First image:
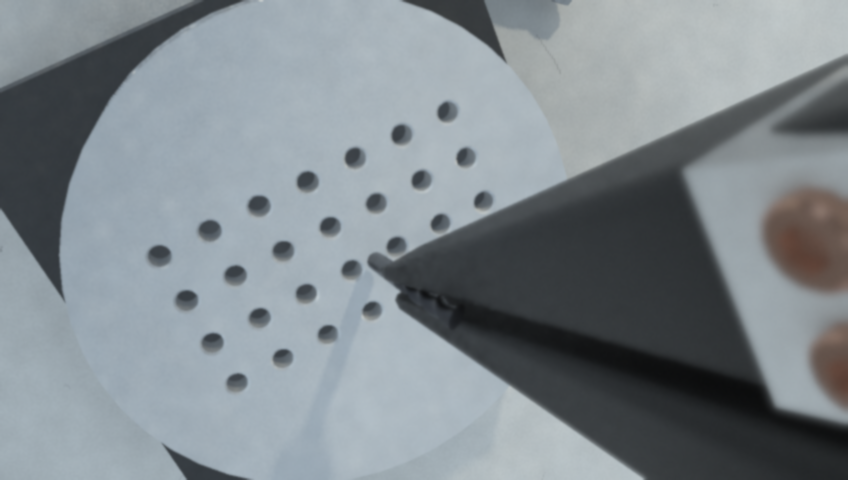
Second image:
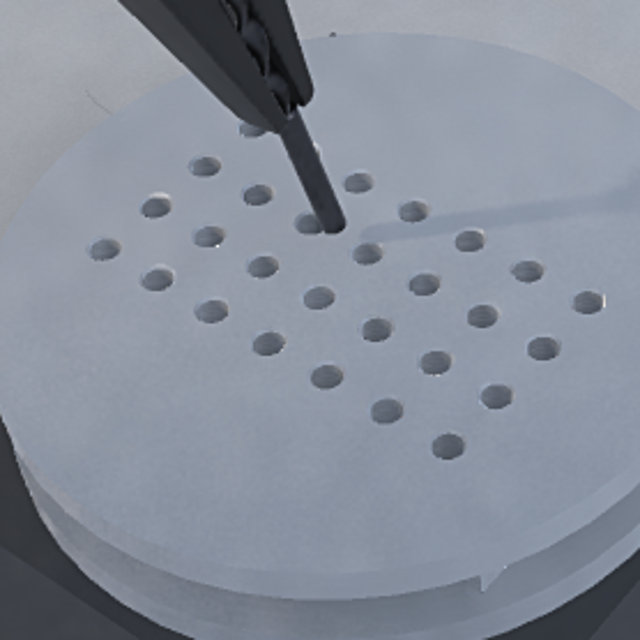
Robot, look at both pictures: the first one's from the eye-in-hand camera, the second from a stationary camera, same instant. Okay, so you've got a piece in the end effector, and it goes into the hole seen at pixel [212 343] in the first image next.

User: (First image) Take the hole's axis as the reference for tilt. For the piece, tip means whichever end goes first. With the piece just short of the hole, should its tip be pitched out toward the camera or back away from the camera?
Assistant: Out toward the camera
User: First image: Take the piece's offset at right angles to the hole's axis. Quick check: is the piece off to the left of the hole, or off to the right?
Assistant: It's off to the right.
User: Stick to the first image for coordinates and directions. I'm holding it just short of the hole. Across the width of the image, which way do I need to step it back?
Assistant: To the left.
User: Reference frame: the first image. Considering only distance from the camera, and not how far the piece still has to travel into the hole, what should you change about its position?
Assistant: Move it farther from the camera
